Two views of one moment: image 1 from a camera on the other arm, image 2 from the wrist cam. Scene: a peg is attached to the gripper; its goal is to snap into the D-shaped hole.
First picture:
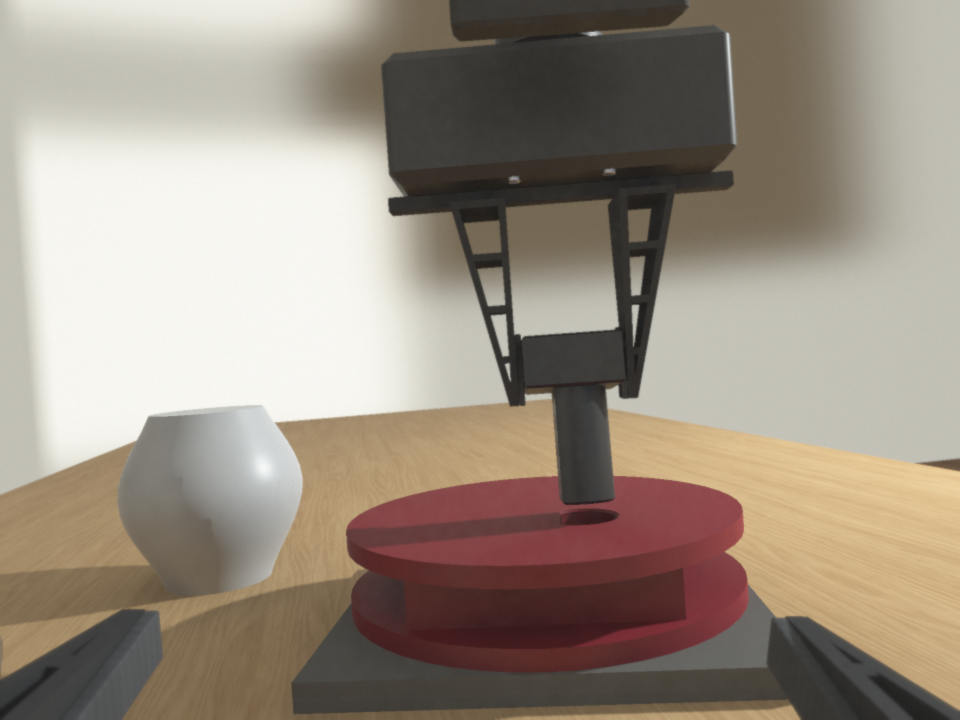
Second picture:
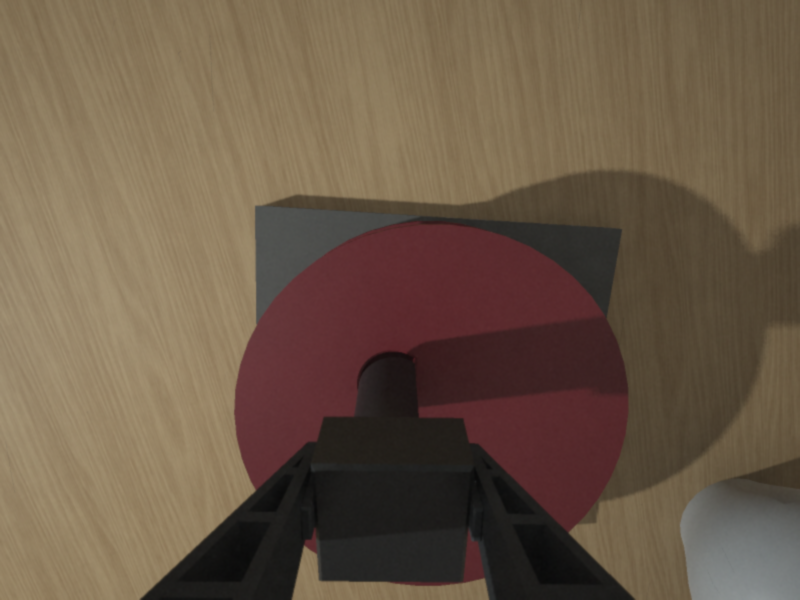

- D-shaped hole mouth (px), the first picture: [582, 516]
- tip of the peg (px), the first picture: [580, 502]
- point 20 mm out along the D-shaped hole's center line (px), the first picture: [578, 464]
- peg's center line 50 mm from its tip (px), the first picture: [570, 371]
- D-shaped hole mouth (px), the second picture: [393, 384]
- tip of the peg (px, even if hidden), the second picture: [393, 387]
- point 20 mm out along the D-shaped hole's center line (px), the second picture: [393, 408]
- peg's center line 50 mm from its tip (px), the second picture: [392, 488]
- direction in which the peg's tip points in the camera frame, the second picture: [-0.01, -0.34, 0.94]
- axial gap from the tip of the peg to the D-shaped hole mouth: 6 mm
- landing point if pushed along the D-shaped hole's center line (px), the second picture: [394, 380]
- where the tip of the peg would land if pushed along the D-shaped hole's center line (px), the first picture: [581, 517]
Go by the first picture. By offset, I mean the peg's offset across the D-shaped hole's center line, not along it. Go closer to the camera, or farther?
Farther.
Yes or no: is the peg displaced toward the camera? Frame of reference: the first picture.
Yes
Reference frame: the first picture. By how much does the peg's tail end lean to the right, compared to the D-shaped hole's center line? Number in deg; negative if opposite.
-1
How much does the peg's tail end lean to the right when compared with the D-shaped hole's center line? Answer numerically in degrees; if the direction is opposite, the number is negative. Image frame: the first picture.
-1
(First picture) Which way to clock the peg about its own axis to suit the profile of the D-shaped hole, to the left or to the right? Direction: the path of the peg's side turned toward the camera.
left
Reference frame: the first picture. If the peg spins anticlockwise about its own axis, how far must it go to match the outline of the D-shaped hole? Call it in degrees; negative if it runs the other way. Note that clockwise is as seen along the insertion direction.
-3
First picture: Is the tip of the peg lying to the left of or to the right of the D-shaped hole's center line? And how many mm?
0 mm
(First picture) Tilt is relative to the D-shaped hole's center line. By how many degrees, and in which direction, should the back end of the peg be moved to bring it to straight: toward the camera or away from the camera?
7°, toward the camera
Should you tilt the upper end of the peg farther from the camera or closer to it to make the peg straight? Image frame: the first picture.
closer
